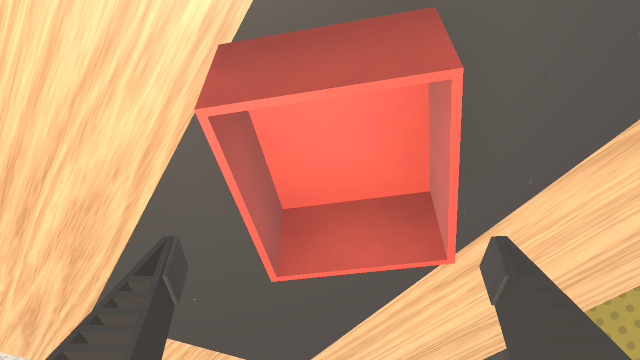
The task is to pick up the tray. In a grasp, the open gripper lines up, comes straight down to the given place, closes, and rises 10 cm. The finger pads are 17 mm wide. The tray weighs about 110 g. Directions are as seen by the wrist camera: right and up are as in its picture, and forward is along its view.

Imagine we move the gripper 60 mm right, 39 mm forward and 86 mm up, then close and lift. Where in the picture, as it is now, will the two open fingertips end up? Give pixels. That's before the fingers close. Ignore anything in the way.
[351, 38] and [591, 37]

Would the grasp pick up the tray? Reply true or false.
false

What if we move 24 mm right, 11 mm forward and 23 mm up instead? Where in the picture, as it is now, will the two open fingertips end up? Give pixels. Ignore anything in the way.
[257, 185] and [538, 185]

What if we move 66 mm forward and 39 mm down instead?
[225, 309] and [434, 309]

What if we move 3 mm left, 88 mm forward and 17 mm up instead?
[229, 193] and [418, 193]

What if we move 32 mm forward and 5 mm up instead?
[208, 227] and [455, 227]
